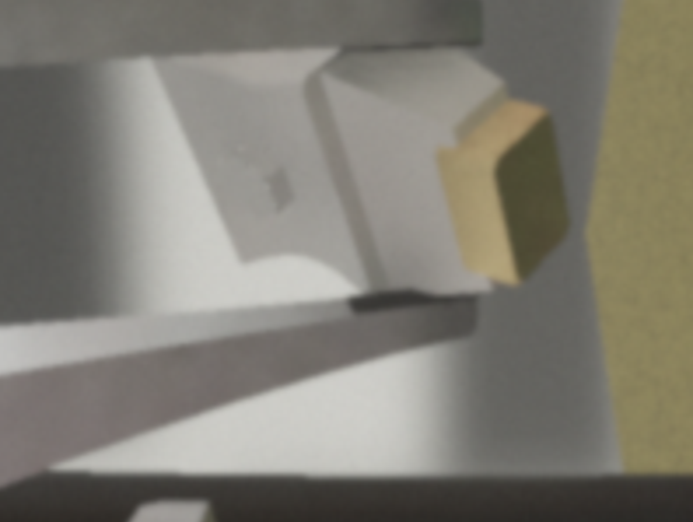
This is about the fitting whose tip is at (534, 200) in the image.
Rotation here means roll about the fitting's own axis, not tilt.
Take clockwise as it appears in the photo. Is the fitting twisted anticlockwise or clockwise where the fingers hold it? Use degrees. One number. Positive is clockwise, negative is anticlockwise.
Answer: -19.9

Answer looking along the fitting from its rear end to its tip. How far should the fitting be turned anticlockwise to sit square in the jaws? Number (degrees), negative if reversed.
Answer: 19.9

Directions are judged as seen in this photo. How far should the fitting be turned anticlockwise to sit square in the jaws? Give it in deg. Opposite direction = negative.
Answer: -19.9
